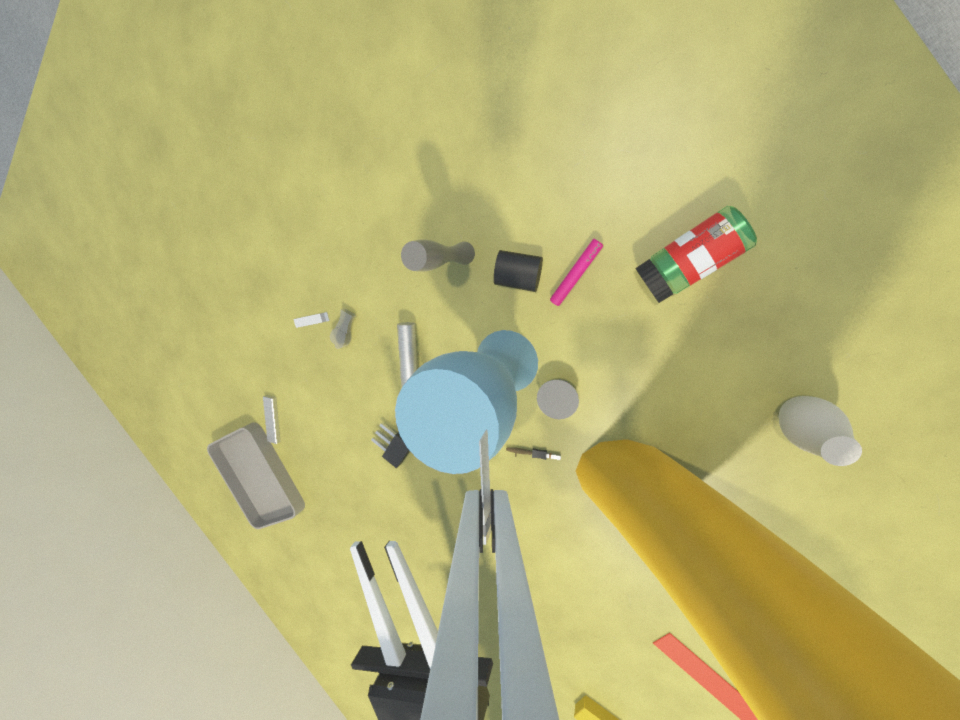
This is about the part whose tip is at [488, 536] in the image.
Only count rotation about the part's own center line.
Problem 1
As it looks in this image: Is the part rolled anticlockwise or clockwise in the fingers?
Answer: clockwise
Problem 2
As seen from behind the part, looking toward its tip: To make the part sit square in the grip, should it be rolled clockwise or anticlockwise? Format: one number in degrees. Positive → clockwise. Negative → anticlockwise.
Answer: -17
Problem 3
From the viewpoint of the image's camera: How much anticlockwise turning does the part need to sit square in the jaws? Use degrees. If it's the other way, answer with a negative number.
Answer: 17
